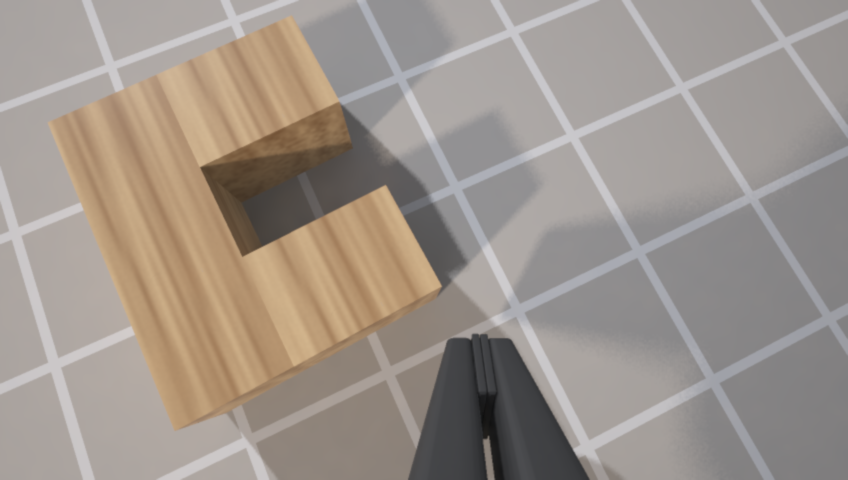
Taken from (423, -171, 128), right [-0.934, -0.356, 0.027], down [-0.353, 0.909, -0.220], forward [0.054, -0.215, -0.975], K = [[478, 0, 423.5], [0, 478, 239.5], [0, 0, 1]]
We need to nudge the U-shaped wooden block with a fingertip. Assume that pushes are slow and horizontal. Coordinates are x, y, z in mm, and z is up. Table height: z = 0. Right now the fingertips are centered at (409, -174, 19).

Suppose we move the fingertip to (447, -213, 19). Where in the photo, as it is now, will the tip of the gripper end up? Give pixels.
(380, 149)

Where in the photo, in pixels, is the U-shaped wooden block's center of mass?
(247, 223)

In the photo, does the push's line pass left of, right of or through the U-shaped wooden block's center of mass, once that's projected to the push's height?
Right of it

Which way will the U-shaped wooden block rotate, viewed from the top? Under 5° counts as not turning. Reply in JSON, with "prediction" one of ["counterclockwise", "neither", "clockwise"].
{"prediction": "counterclockwise"}

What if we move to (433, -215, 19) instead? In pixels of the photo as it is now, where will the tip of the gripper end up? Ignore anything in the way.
(437, 158)

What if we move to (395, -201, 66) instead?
(683, 216)
